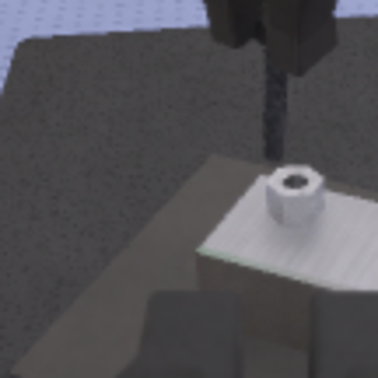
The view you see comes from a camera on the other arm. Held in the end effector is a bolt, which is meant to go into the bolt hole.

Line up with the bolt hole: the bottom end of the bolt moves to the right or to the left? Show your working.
Bottom at [273, 155], bolt hole at [294, 180]
Gap along the axis ≈ 12.2 mm
Pushed straight in, it lands at [275, 194]
Its miss has a component of 20.2 px to the left
Scale that way ≈ 3.79 px/mm
Offset = 20.2 / 3.79 = 5.3 mm
Answer: right

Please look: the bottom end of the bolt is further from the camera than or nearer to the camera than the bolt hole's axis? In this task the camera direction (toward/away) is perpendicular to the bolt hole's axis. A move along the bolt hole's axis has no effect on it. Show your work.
Bottom at [273, 155], bolt hole at [294, 180]
Gap along the axis ≈ 12.2 mm
Pushed straight in, it lands at [275, 194]
Its miss has a component of 13.1 px nearer to the camera
Scale that way ≈ 2.16 px/mm
Offset = 13.1 / 2.16 = 6.1 mm
Answer: nearer

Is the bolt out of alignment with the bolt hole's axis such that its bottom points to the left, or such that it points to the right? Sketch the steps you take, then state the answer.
Bottom at [273, 155]
20 mm back along its center line: [275, 87]
If it were straight, that would be at [269, 86]
The difference has a component of 5.7 px to the right
At about 4.1 px/mm, that's 5.7 / 4.1 = 1.4 mm
Its tail end leans asin(1.4 / 20) = 4° that way, so its bottom points to the left
Answer: left
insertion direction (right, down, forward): [0.04, 0.83, 0.56]
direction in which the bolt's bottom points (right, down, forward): [-0.03, 0.82, 0.57]
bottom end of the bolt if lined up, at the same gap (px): [293, 141]
